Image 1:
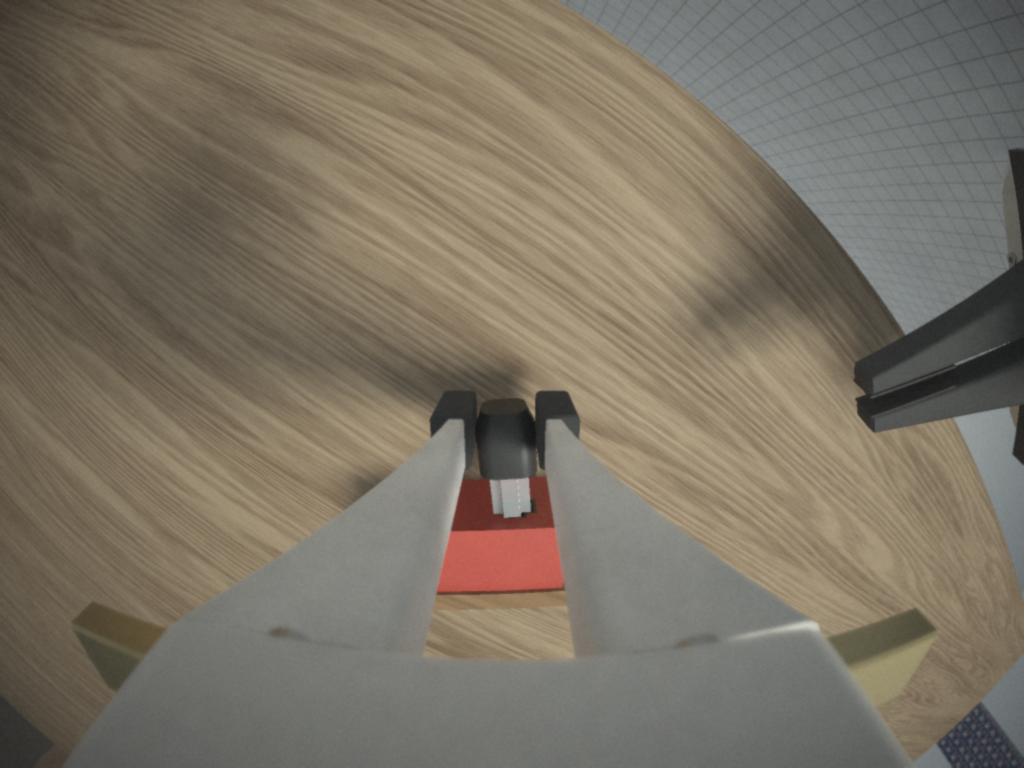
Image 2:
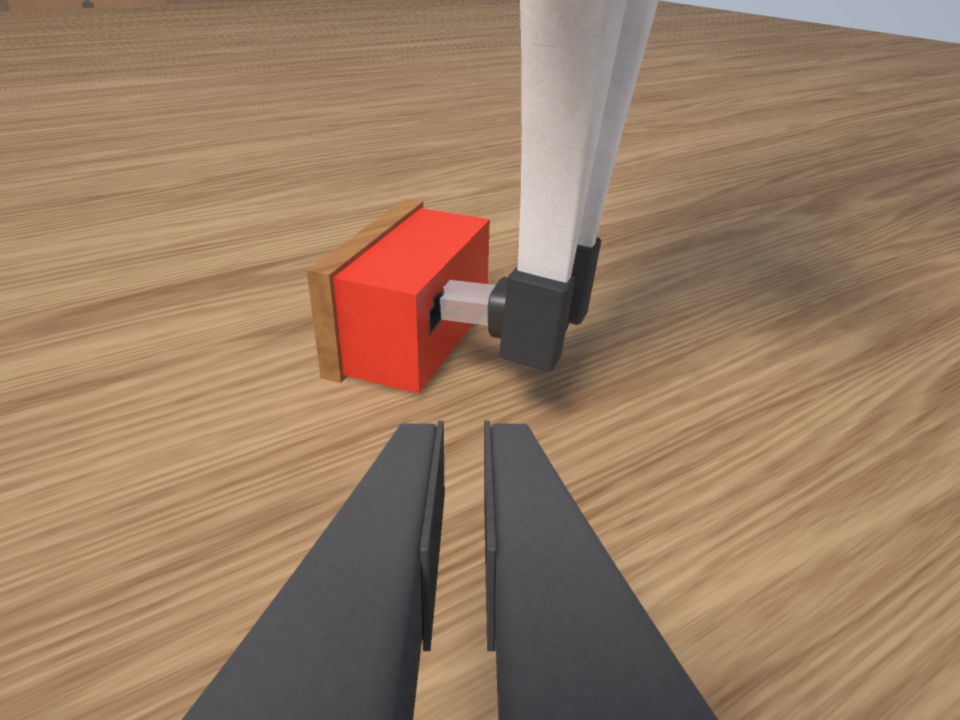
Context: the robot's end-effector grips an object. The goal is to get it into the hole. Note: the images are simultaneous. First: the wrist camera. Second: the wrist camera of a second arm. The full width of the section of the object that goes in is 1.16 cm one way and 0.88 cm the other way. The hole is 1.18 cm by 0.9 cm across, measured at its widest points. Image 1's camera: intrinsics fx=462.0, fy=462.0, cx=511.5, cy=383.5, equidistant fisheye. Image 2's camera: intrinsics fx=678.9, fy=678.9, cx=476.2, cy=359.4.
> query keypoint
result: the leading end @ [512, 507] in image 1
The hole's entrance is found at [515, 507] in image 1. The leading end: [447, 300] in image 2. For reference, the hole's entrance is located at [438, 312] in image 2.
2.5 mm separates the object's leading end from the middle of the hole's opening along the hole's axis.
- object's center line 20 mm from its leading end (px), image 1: [507, 453]
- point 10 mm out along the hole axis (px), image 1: [514, 480]
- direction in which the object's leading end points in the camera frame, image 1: [0.07, 0.93, 0.36]
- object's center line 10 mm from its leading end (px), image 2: [479, 304]
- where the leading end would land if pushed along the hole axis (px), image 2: [439, 298]
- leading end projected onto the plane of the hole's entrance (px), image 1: [512, 513]
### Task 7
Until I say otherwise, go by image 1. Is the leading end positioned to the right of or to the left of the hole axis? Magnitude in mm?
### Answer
1.0 mm left
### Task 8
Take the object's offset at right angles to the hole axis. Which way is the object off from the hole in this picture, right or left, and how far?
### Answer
Left, 1.0 mm
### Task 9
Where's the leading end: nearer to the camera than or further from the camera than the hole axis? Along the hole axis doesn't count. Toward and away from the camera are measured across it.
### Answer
nearer
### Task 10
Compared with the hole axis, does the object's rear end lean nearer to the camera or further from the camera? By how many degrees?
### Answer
3.5° nearer
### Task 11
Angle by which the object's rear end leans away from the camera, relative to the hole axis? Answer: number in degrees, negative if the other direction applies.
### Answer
-3.5
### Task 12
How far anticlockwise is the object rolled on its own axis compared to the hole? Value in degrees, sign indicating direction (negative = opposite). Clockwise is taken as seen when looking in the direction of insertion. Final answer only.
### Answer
-1.3
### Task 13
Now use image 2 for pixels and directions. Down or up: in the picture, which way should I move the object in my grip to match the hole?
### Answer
down
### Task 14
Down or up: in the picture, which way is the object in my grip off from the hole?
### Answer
up
